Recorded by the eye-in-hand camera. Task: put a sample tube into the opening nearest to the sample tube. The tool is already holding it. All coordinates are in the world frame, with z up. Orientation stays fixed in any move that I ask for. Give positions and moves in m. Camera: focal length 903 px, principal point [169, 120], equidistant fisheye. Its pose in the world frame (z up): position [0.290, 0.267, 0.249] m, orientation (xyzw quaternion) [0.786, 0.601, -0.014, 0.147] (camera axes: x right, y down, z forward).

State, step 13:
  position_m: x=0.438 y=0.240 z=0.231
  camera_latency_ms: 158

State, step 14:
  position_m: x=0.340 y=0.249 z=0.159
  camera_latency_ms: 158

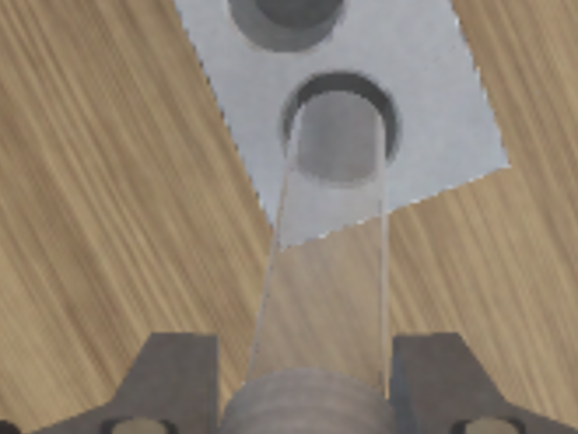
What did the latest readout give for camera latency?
158 ms
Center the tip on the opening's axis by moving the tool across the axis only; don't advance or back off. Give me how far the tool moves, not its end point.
x=0.000 y=0.000 z=0.000
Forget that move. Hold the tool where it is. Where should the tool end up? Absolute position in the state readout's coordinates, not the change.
x=0.340 y=0.249 z=0.159
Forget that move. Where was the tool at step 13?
x=0.438 y=0.240 z=0.231
